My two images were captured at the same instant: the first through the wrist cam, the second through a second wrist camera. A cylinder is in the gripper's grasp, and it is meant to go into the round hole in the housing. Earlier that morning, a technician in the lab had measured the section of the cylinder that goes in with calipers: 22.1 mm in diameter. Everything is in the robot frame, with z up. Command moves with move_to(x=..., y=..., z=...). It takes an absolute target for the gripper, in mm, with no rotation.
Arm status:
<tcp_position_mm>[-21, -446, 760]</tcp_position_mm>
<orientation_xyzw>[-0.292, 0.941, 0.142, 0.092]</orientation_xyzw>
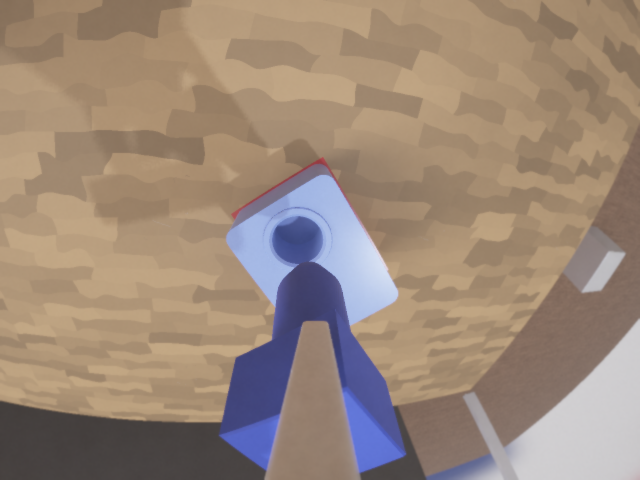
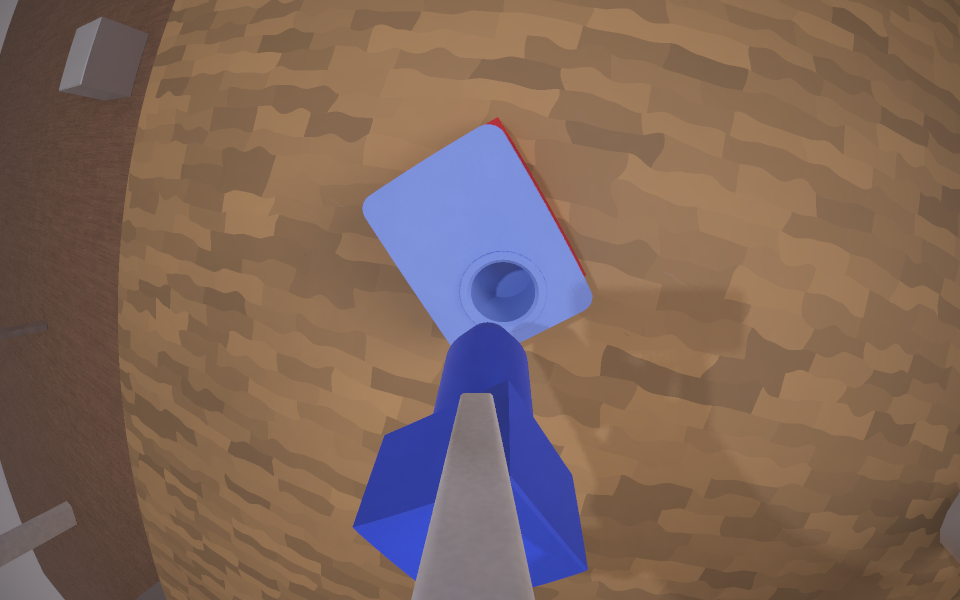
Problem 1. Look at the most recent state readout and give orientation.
[-0.292, 0.941, 0.142, 0.092]
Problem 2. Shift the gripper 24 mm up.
move_to(x=-21, y=-446, z=784)
